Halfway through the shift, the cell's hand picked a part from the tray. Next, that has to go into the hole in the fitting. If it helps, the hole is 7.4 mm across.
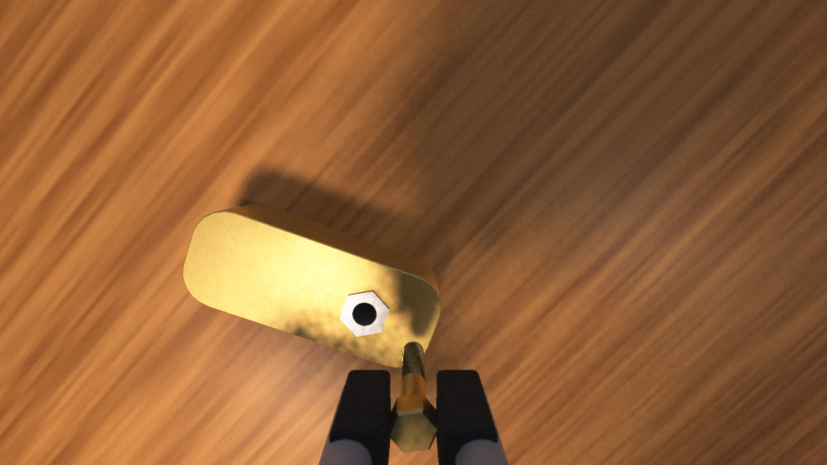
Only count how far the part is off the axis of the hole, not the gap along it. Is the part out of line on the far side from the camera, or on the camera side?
On the far side from the camera, 6.4 mm.
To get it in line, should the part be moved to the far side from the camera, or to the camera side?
To the camera side, 6.4 mm.
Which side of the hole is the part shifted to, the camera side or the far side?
The far side, 6.4 mm.
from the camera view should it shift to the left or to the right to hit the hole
to the left
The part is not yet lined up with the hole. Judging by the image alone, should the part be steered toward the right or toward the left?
Toward the left
